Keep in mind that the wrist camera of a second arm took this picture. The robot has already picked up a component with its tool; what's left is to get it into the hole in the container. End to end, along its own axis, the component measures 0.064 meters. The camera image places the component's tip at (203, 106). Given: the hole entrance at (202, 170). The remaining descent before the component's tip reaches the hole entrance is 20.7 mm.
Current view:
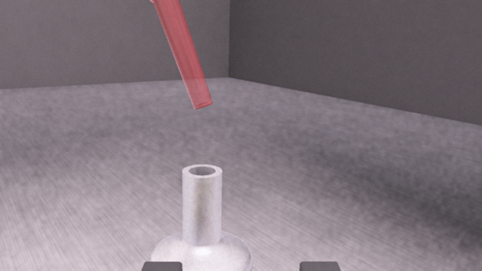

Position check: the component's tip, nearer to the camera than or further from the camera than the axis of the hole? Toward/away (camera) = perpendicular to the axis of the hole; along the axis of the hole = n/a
nearer
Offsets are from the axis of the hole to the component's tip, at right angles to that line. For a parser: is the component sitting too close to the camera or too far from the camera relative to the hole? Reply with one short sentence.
It is too close to the camera.
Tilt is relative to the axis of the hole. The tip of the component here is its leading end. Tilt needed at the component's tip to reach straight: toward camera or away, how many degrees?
Away, 7°
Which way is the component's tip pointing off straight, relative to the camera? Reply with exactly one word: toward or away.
toward
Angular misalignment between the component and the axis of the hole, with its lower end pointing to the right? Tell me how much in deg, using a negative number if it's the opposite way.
20
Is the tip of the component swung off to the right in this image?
Yes.
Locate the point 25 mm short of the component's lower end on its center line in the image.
(172, 17)
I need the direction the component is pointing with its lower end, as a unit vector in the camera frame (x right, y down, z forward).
[0.32, 0.93, 0.17]
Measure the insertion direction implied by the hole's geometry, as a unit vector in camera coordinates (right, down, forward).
[-0.03, 0.97, 0.25]
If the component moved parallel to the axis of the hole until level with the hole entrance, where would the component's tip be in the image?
(203, 176)
